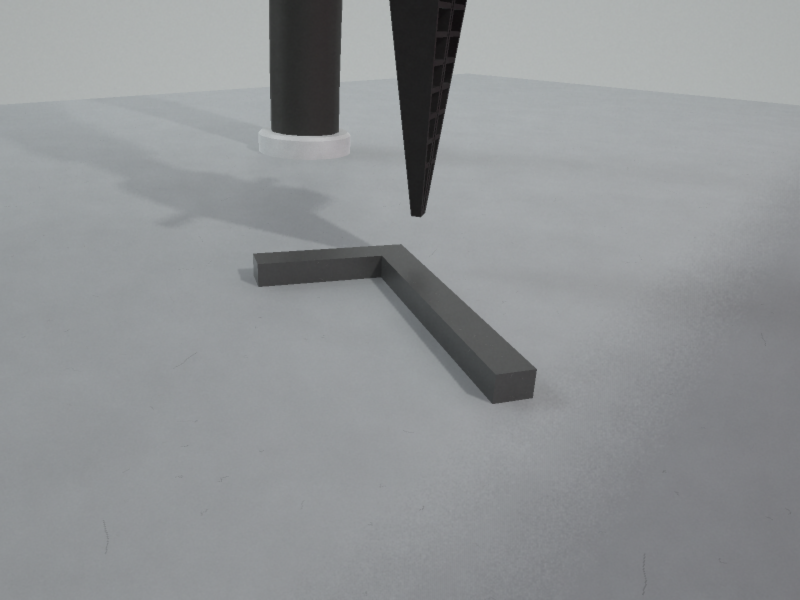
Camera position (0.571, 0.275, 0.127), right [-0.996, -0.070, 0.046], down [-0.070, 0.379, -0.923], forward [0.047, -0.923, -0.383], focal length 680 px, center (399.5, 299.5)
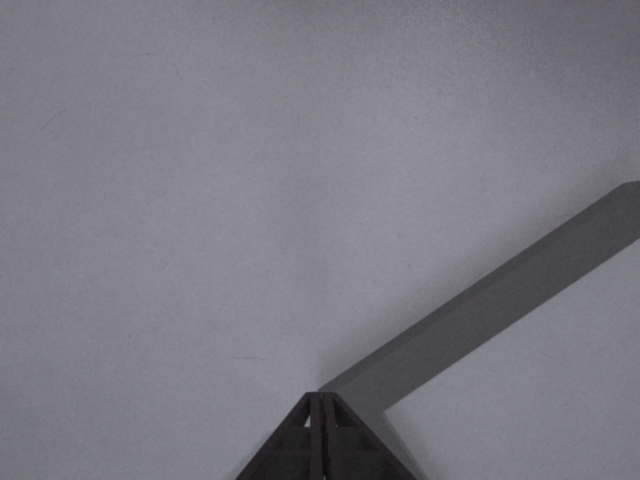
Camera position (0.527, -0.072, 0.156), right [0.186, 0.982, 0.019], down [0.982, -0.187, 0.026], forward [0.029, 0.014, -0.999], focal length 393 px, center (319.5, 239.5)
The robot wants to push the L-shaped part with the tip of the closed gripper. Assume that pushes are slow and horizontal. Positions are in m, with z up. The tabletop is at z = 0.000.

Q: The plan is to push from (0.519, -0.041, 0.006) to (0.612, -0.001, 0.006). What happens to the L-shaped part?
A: It slides, and turns clockwise by about 35° (seen from above).
